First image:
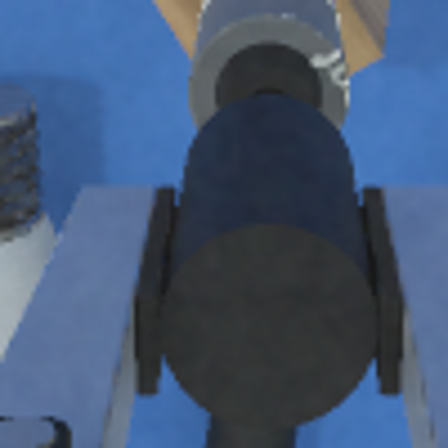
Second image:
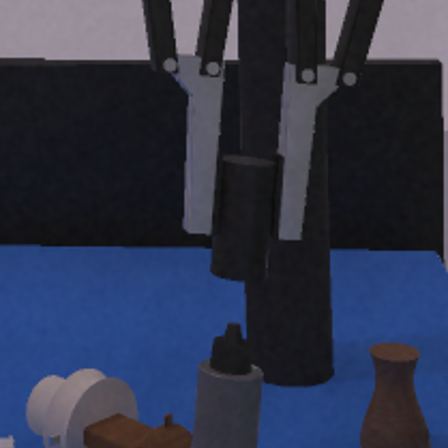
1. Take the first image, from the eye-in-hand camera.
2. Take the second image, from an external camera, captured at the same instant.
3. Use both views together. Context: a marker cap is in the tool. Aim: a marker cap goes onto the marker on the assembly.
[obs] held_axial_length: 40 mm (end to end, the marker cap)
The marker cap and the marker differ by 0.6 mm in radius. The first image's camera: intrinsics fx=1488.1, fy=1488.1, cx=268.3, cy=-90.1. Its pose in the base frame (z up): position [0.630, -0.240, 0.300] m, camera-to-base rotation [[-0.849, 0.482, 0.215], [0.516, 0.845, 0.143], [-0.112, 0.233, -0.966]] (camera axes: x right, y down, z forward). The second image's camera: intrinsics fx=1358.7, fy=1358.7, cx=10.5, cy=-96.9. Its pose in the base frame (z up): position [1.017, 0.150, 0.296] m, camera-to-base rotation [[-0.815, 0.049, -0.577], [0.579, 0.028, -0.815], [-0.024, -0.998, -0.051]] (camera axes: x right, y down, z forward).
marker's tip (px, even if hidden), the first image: [268, 129]
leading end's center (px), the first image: [268, 175]
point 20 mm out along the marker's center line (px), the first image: [268, 183]
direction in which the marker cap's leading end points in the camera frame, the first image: [0.00, -0.17, 0.99]
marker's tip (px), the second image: [234, 323]
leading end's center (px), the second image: [238, 275]
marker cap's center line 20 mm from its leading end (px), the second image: [242, 218]
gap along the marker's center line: 17 mm
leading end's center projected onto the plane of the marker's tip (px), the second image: [234, 323]
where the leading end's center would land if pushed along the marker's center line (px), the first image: [268, 129]
